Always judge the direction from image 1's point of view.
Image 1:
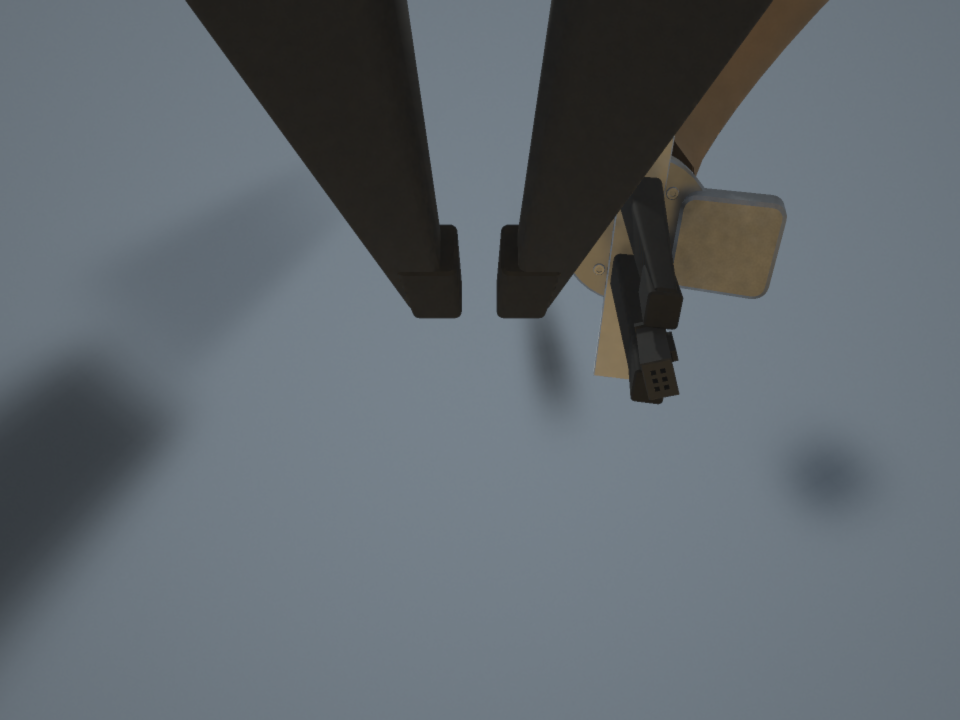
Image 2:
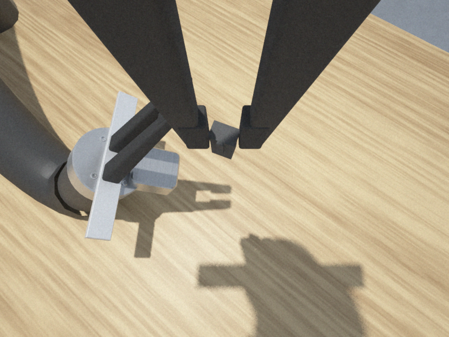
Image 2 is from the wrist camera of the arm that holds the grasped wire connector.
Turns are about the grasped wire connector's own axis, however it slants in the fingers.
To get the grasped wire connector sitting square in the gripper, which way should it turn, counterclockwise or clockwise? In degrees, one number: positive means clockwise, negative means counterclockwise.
+21

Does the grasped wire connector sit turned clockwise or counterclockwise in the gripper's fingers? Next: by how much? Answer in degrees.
counterclockwise, 21°
